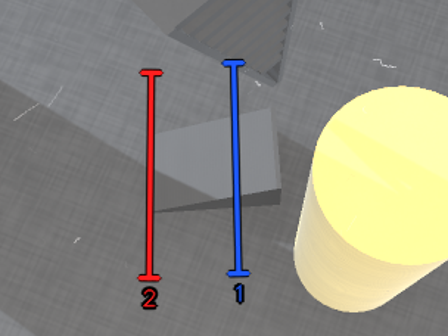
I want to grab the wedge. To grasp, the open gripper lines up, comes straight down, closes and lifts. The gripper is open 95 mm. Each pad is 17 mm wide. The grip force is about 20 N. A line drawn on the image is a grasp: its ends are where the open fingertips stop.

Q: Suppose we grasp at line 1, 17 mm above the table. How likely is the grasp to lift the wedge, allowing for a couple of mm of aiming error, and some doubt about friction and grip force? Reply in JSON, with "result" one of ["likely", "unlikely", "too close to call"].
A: {"result": "likely"}
